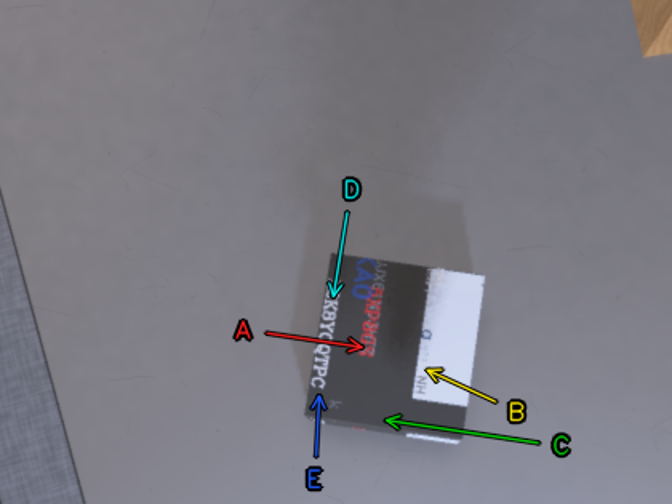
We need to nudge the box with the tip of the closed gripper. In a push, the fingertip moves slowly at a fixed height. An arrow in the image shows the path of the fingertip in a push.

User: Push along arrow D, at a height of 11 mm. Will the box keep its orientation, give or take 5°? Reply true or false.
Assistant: false
